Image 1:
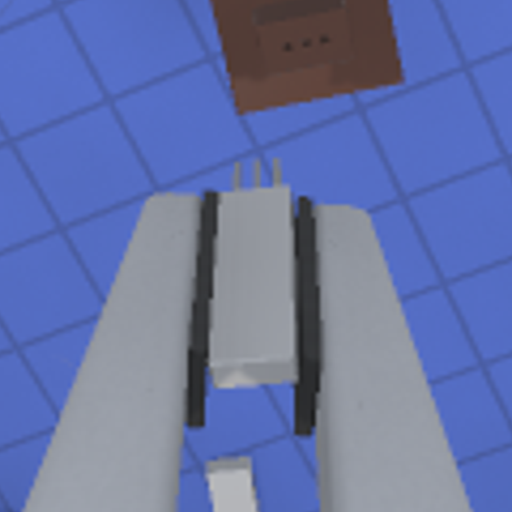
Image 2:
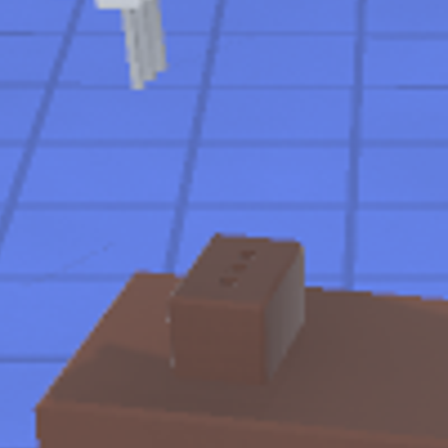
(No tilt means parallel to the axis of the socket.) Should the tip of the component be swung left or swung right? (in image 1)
It should be swung left.
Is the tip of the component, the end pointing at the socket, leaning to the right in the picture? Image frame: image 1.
Yes
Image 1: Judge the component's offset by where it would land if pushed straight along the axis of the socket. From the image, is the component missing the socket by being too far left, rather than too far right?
Yes
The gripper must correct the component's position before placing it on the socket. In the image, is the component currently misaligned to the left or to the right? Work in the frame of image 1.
To the left
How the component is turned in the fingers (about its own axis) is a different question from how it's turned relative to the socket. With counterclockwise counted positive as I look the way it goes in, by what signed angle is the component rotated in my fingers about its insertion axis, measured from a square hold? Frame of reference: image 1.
12.8°
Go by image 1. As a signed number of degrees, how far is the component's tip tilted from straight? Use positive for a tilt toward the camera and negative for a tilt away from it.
+6.0°
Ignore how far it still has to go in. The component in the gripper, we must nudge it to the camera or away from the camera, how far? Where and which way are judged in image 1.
To the camera, 10.3 mm.
